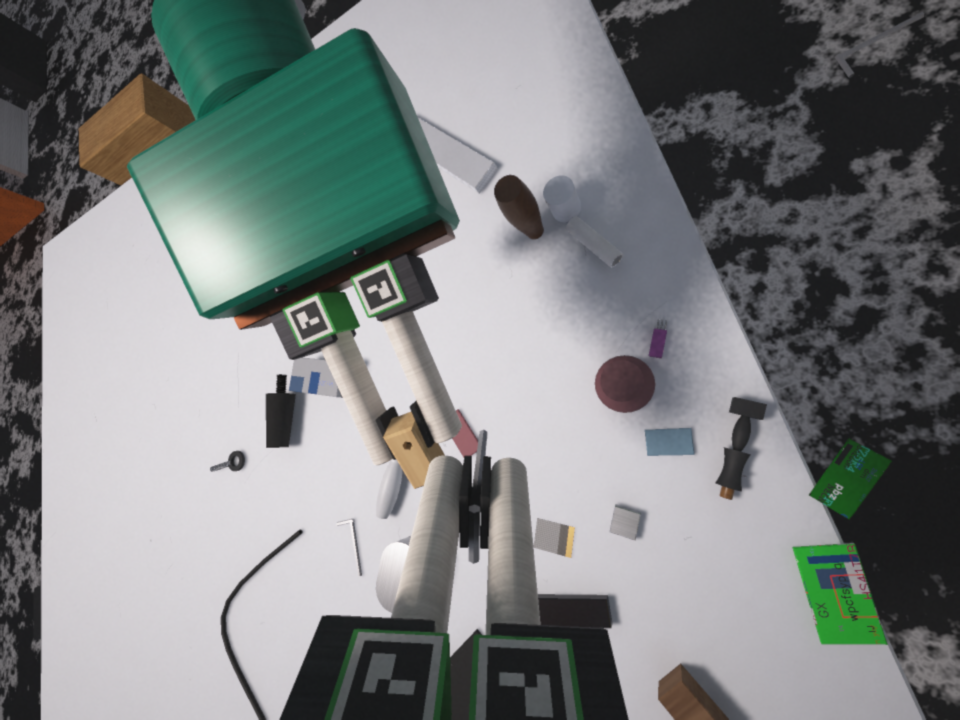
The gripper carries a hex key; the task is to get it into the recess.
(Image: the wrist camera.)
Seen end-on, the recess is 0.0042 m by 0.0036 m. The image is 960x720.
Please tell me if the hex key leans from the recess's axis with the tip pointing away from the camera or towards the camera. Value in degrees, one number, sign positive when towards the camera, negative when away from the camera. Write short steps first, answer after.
If it were straight, the hex key would be seen about 32° from end-on
It's seen about 29° from end-on
Its back end leans 32 - 29 = 3° towards the camera, so its tip points away from the camera
Answer: -3
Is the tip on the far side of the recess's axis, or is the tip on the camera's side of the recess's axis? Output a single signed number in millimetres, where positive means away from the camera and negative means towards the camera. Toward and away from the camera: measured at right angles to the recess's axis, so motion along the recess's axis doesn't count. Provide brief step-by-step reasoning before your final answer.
Tip at (483, 433), recess at (407, 445)
Gap along the axis ≈ 5.1 mm
Pushed straight in, it lands at (484, 426)
Its miss has a component of 35.4 px towards the camera
Scale that way ≈ 2.18 px/mm
Offset = 35.4 / 2.18 = 16.2 mm
Answer: -16.2
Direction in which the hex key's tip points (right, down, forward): [0.06, -0.33, 0.94]
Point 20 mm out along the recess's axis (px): (396, 477)
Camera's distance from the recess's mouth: 17.7 cm
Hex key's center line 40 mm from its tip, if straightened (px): (478, 506)
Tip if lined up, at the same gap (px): (405, 453)
